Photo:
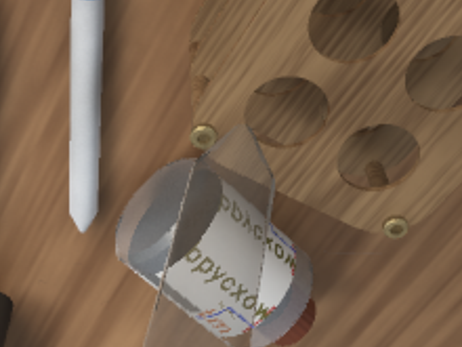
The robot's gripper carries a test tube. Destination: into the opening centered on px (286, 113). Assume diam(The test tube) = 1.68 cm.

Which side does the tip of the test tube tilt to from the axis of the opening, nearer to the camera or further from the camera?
Nearer
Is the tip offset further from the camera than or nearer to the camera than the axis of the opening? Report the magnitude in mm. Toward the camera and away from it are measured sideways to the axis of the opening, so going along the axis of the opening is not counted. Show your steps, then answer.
Tip at (242, 131), opening at (286, 113)
Gap along the axis ≈ 15.6 mm
Pushed straight in, it lands at (237, 94)
Its miss has a component of 27.7 px nearer to the camera
Scale that way ≈ 3.72 px/mm
Offset = 27.7 / 3.72 = 7.4 mm
Answer: 7.4 mm nearer
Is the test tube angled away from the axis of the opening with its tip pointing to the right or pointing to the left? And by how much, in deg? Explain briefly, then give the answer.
Tip at (242, 131)
50 mm back along its center line: (200, 327)
If it were straight, that would be at (266, 304)
The difference has a component of 70.7 px to the left
At about 6.21 px/mm, that's 70.7 / 6.21 = 11.4 mm
Its back end leans asin(11.4 / 50) = 13° that way, so its tip points to the right
Answer: 13° right
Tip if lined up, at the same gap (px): (295, 151)
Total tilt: 14°
